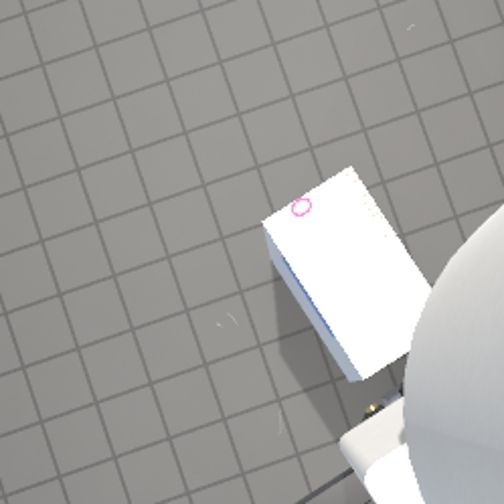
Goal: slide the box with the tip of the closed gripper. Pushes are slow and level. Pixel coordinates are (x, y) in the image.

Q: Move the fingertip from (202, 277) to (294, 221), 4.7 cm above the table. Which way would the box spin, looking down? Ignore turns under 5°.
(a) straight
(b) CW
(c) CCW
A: b
